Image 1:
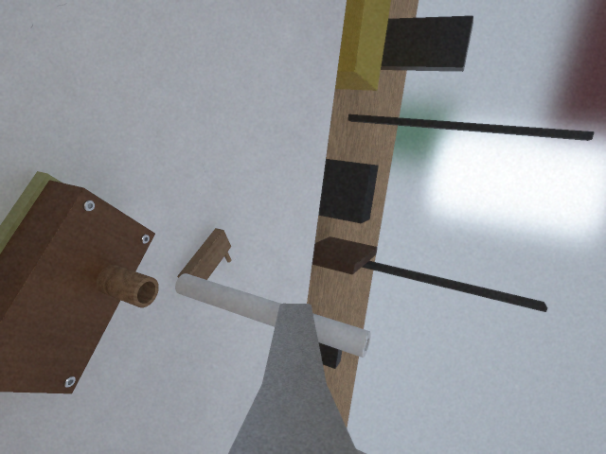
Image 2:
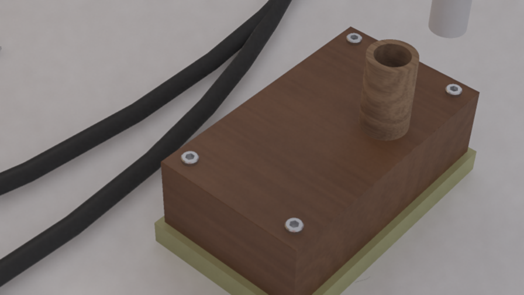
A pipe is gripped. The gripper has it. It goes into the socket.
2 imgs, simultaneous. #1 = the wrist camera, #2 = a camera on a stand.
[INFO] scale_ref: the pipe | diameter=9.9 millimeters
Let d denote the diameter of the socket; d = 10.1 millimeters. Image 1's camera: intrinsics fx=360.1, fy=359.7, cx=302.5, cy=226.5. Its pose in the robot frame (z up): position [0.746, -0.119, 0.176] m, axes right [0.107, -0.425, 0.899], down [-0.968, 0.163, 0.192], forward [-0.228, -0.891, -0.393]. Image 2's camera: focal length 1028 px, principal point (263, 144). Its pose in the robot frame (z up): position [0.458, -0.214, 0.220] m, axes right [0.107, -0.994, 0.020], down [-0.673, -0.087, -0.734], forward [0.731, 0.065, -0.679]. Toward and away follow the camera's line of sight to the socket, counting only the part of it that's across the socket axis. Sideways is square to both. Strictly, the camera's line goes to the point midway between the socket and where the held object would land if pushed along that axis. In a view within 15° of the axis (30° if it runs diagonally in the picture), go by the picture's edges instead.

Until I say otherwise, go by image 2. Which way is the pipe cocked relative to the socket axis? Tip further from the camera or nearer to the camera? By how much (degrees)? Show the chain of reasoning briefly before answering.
If it were straight, the pipe would be seen about 55° from end-on
It's seen about 55° from end-on
Its tail end leans 55 - 55 = 0°
Final answer: 0°
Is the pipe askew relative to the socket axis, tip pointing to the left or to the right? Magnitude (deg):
0°
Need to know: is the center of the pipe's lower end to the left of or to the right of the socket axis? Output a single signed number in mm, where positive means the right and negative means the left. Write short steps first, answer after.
Tip at (447, 26), socket at (392, 55)
Gap along the axis ≈ 8.8 mm
Pushed straight in, it lands at (442, 54)
Its miss has a component of 49.4 px to the right
Scale that way ≈ 3.85 px/mm
Offset = 49.4 / 3.85 = 12.8 mm
Final answer: 12.8
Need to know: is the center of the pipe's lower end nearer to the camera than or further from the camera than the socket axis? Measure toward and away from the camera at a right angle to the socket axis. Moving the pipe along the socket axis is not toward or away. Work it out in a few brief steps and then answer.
Image 2: tip at (447, 26), socket at (392, 55)
Image 1: tip at (183, 283), socket at (146, 292)
Let g be the gap along the axis, d the offset away from image 2's camera, and s the offset to the right in image 2
s ≈ 12.8 mm
In image 2 it looks 8.9 mm out along the axis: 0.8 g + 0.61 d - 0.02 s = 8.9
In image 1 it looks 13.0 mm out along the axis: 0.74 g - 0.32 d + 0.6 s = 13.0
Solving: g = 8.7 mm, d = 3.6 mm
Final answer: further
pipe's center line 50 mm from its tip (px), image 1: (275, 314)
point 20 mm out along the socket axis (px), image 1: (180, 304)
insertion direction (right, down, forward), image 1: [-0.90, -0.19, 0.39]
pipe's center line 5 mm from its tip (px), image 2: (450, 10)
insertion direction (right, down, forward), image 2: [-0.02, 0.73, 0.68]
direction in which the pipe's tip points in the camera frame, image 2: [-0.02, 0.73, 0.68]
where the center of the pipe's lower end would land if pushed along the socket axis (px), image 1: (168, 279)
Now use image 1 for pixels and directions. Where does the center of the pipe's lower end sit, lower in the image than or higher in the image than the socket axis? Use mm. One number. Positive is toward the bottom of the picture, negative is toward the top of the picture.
-8.8
